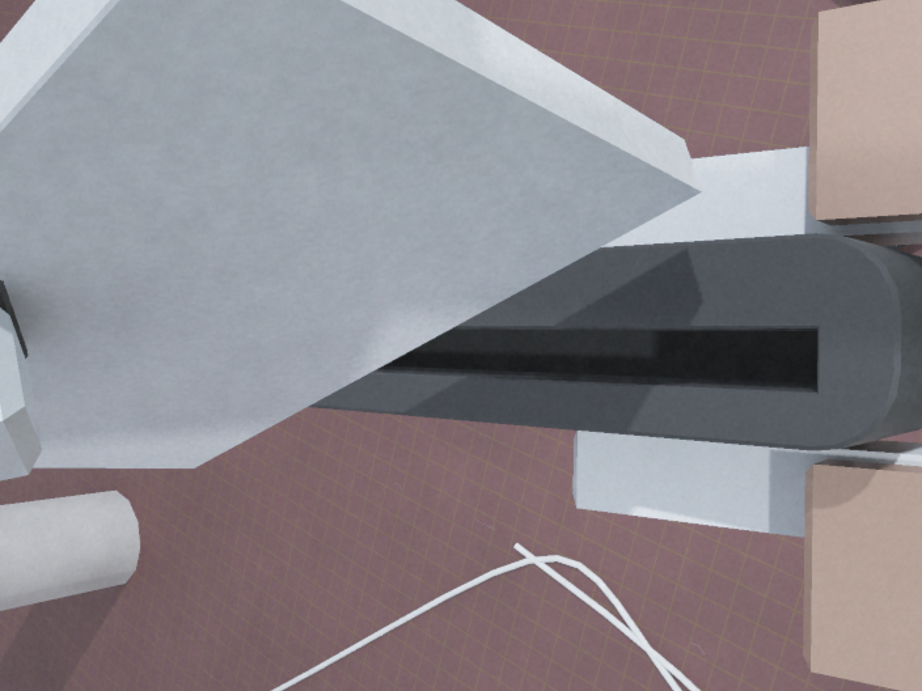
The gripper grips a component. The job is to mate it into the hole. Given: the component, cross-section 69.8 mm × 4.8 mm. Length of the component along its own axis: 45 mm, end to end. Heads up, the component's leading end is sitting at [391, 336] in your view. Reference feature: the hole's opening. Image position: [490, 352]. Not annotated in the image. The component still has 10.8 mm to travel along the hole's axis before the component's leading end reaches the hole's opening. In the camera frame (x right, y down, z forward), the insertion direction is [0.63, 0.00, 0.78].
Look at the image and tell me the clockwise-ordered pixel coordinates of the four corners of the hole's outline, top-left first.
[285, 327], [816, 328], [816, 392], [285, 368]
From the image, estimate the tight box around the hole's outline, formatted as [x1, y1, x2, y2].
[285, 327, 816, 392]
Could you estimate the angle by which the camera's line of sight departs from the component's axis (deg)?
46 deg
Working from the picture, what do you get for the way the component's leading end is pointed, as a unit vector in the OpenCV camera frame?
[0.61, 0.11, 0.78]
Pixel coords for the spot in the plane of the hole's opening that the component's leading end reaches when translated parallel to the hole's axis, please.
[466, 337]
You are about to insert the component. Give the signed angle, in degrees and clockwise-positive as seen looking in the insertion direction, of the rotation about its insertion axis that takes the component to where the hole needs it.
+23°
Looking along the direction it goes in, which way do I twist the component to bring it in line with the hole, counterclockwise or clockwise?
Twist it 23° clockwise.
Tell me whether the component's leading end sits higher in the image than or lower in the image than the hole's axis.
Higher
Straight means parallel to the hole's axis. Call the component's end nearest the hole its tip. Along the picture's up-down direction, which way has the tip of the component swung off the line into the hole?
Downward
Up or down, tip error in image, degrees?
Down 6°
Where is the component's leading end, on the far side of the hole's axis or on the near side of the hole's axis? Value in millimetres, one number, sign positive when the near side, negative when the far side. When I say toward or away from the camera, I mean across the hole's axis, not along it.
-3.5
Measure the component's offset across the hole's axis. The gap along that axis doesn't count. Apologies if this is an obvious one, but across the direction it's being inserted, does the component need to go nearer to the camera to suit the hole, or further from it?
nearer
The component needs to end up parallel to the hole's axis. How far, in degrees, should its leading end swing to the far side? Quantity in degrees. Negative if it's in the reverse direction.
-1
